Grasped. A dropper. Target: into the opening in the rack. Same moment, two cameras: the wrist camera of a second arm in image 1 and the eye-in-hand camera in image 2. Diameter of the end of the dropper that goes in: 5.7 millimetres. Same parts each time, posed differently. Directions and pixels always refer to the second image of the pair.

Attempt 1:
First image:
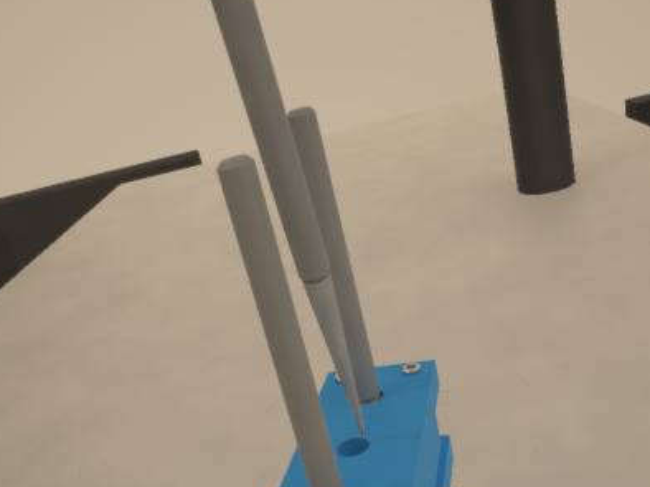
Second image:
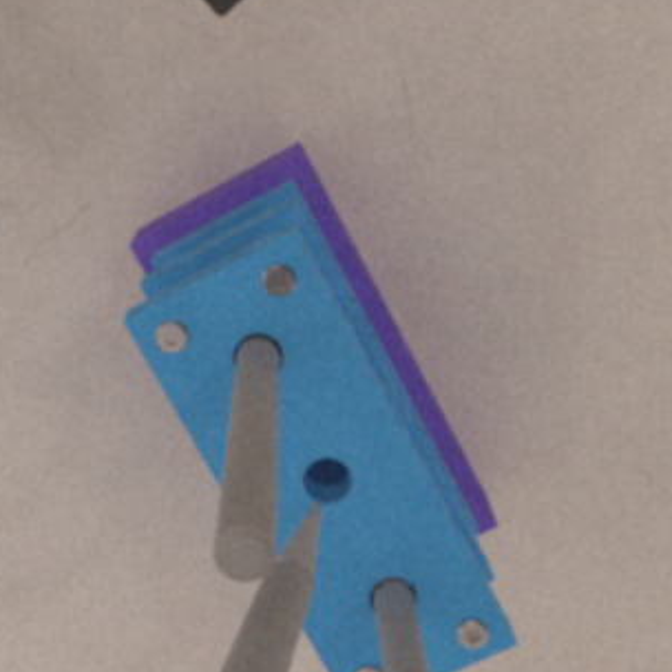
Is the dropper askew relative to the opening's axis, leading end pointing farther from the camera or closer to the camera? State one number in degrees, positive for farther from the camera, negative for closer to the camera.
10

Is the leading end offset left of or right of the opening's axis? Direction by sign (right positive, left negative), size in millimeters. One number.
-2

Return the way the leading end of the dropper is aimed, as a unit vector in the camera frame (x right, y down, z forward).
[0.18, -0.13, 0.98]

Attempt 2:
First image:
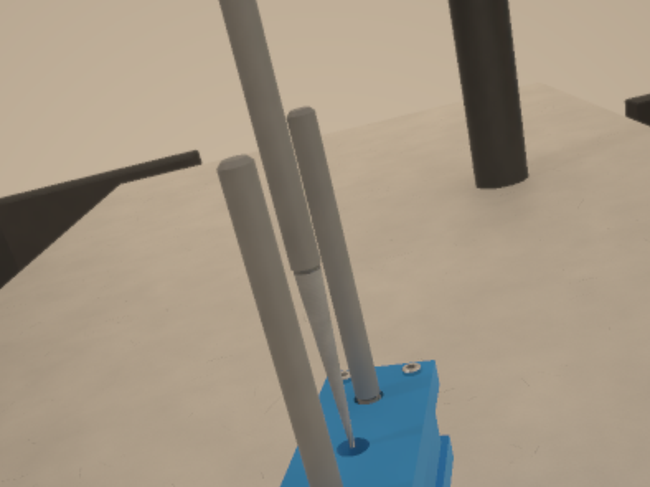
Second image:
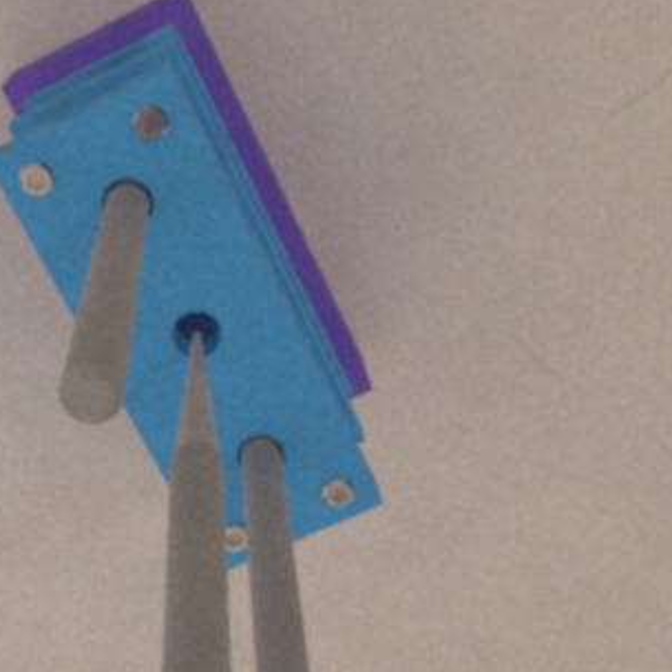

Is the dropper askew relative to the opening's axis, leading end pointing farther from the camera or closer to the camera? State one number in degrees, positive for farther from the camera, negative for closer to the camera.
0

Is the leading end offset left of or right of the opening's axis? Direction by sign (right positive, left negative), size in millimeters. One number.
0

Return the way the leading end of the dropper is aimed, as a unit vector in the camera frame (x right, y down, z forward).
[0.00, -0.38, 0.92]

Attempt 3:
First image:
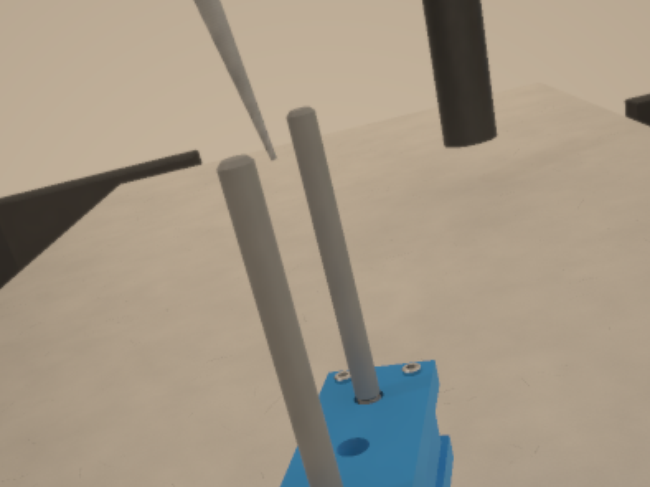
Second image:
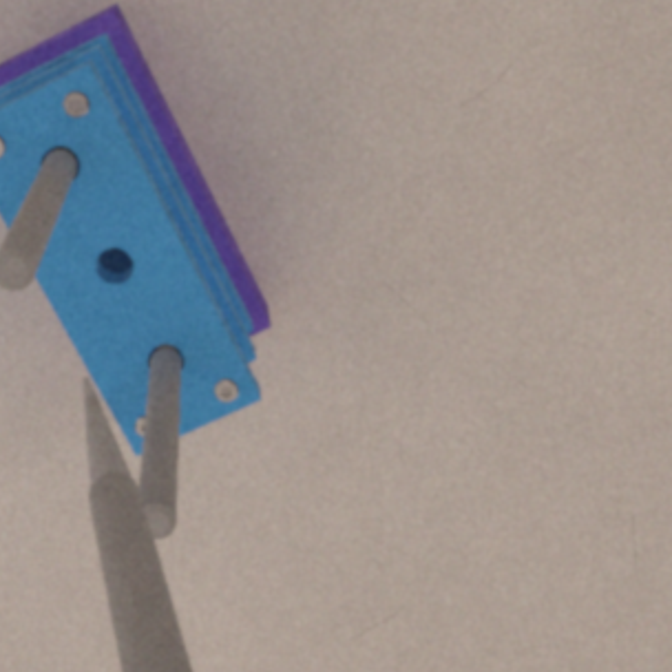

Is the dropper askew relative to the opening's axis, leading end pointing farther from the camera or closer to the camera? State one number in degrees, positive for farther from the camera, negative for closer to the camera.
5

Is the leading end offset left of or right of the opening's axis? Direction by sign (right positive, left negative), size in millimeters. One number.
-1

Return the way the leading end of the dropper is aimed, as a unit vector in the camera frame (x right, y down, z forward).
[-0.16, -0.31, 0.94]

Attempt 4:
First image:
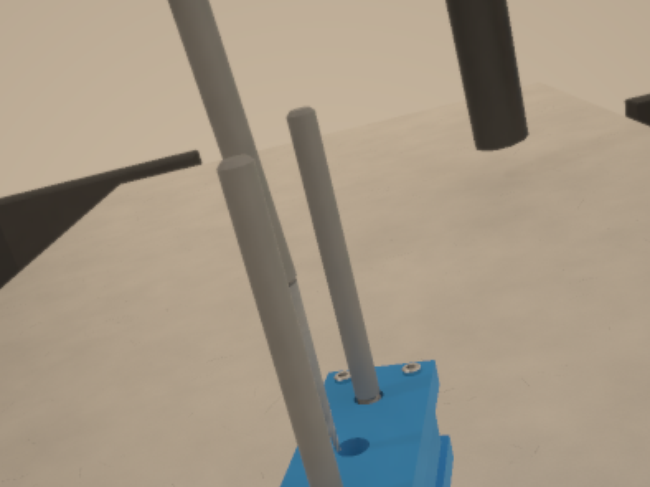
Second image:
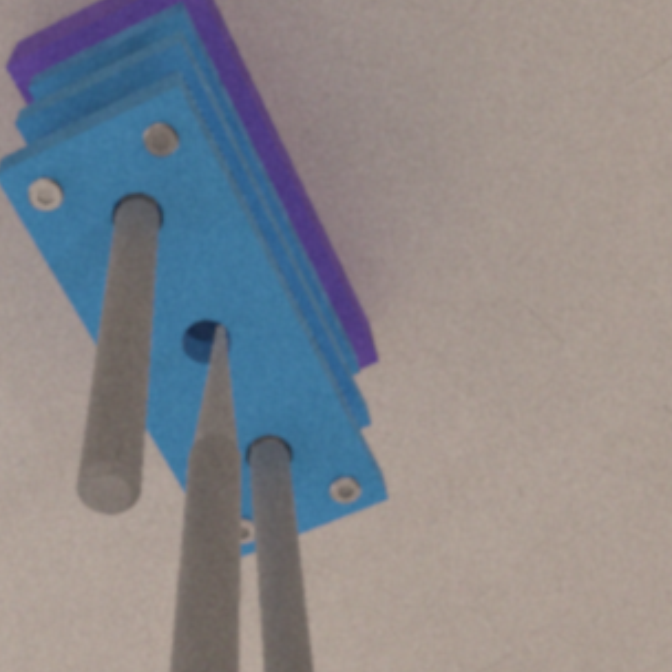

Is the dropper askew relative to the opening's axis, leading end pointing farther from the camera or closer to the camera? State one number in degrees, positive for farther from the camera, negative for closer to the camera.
6

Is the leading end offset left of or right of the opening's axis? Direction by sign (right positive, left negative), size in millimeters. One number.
2

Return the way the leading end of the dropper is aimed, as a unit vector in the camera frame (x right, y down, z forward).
[0.03, -0.39, 0.92]

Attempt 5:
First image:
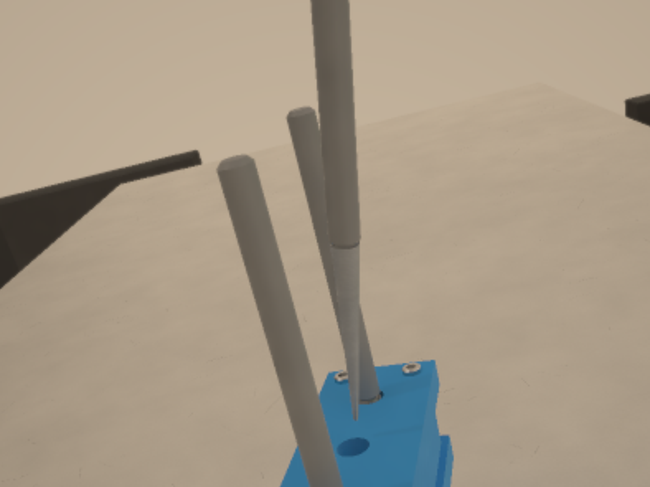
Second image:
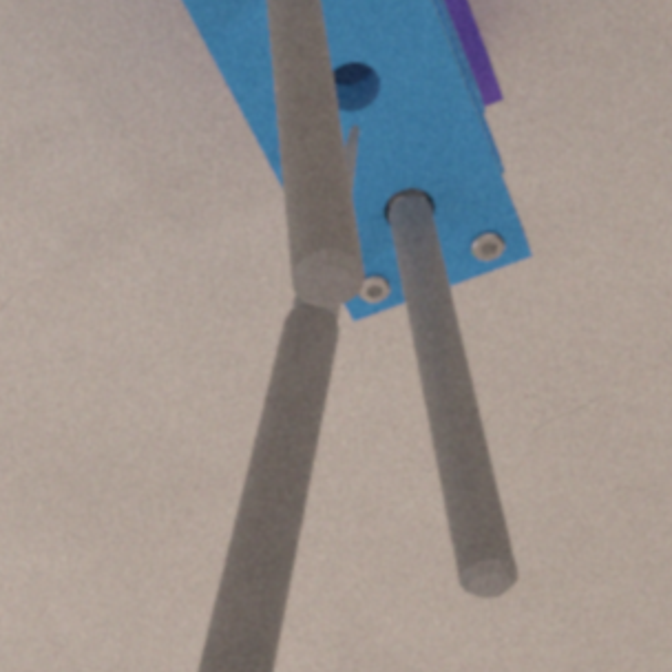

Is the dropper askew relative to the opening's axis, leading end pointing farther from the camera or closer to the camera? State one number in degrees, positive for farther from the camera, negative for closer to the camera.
3

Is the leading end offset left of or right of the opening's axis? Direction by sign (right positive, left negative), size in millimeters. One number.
-1

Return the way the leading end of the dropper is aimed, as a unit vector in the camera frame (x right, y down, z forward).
[0.20, -0.65, 0.73]
